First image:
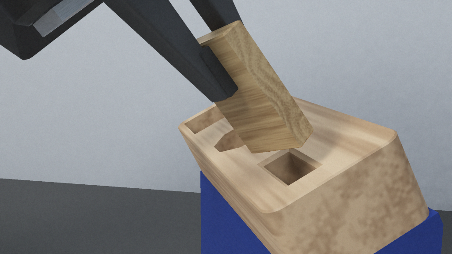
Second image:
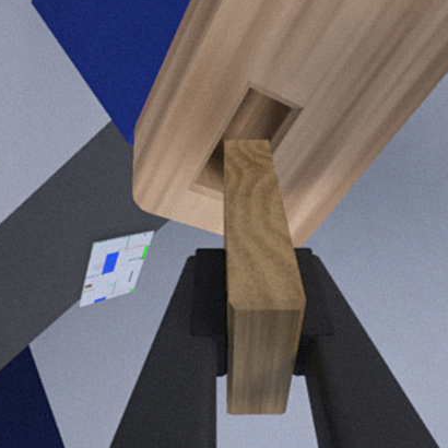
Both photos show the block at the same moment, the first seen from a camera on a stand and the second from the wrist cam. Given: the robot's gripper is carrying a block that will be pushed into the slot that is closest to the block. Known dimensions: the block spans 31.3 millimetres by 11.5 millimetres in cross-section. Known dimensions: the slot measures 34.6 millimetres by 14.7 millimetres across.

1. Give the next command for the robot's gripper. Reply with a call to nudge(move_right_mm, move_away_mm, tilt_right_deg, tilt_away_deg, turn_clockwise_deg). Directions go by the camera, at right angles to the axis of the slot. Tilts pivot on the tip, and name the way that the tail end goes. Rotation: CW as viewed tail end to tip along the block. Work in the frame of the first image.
nudge(-2.2, 5.1, 9, 2, 28)
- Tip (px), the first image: (282, 143)
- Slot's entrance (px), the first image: (287, 164)
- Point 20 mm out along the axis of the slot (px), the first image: (269, 127)
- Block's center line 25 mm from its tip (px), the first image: (251, 99)
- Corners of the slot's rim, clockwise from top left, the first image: (261, 163), (287, 148), (317, 165), (288, 183)
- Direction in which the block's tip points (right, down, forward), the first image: [0.57, 0.76, 0.31]
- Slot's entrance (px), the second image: (242, 150)
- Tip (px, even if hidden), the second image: (243, 189)
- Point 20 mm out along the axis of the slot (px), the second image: (256, 189)
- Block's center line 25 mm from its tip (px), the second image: (249, 246)
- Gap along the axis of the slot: 12.3 mm
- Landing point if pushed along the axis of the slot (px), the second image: (236, 166)
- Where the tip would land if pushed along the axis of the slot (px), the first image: (294, 166)
